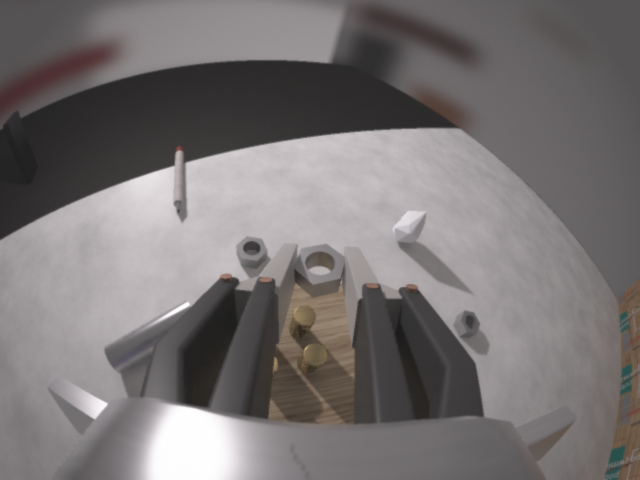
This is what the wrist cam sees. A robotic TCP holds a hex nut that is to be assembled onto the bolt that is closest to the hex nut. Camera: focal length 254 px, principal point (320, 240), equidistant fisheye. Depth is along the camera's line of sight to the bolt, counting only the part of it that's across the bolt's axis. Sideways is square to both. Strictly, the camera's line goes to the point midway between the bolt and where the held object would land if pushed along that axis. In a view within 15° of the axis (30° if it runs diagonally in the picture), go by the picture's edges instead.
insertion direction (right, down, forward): [-0.22, 0.63, 0.75]
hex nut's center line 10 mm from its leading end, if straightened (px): (323, 268)
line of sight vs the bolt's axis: 25°
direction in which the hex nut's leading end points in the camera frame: [-0.03, 0.69, 0.72]
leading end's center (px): (319, 277)
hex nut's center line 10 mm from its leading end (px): (319, 266)
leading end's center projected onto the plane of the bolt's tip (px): (308, 302)
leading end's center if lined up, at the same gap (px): (316, 291)
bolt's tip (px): (305, 314)
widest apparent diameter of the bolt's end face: 21 px
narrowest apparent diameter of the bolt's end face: 19 px

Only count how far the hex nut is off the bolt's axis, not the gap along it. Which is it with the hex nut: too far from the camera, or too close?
Too far from the camera, 9.6 mm.

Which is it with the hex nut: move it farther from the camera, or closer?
Move it closer to the camera, 9.6 mm.
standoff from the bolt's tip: 3.52 cm

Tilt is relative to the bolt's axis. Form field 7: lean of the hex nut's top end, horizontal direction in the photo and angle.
Left, 12°

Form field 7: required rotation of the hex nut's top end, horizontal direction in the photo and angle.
Right, 12°
